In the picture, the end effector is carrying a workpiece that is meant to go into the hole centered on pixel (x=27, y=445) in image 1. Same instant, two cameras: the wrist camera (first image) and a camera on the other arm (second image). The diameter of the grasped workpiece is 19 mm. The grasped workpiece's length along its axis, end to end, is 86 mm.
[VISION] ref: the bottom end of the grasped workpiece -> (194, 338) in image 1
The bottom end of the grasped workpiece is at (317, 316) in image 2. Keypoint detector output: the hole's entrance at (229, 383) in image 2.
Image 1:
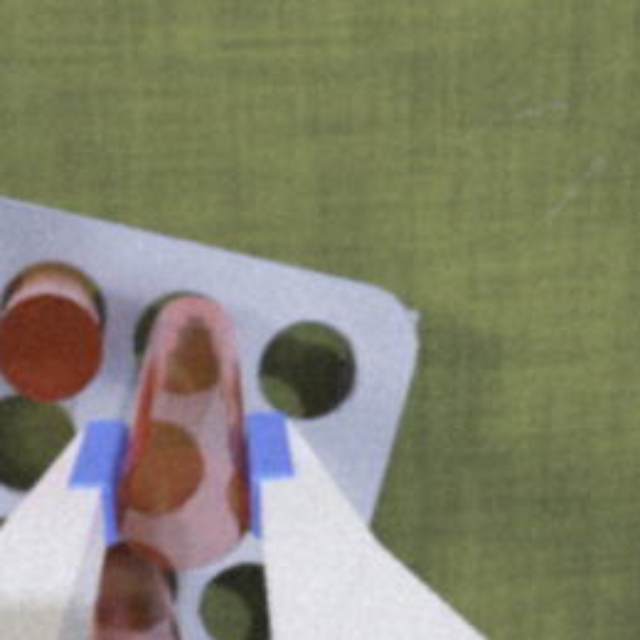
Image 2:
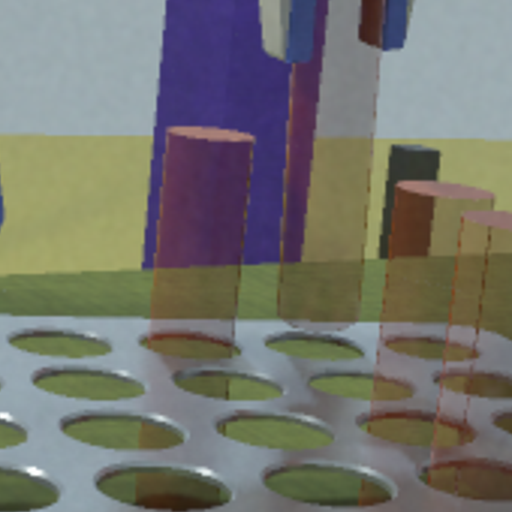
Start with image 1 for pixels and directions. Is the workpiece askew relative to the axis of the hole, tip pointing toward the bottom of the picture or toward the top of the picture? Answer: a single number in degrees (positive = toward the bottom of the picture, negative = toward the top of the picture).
-8

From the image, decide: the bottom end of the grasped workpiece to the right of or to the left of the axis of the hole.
right

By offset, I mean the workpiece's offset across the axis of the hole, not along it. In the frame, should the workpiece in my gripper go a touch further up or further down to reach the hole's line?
down

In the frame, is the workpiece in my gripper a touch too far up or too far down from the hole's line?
up

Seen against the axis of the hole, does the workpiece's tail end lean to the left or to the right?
left

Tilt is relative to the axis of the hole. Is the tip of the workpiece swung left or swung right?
It's swung right.
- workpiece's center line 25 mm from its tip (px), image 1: (191, 374)
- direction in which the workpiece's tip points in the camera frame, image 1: [0.02, -0.39, 0.92]
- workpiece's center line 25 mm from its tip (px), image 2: (325, 215)
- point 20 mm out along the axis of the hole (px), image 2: (238, 289)
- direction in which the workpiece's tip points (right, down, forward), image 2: [-0.06, 0.93, 0.35]
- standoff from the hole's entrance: 6.2 mm
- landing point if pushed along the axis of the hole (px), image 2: (314, 342)
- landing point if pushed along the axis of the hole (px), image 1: (190, 334)

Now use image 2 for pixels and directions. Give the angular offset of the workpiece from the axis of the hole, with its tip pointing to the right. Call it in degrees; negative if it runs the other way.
2

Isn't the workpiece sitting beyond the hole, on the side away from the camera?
Yes

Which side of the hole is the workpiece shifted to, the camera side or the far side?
The far side, 40.7 mm.

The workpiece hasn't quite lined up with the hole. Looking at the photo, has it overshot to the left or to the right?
It has overshot to the right.

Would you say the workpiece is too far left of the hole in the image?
No
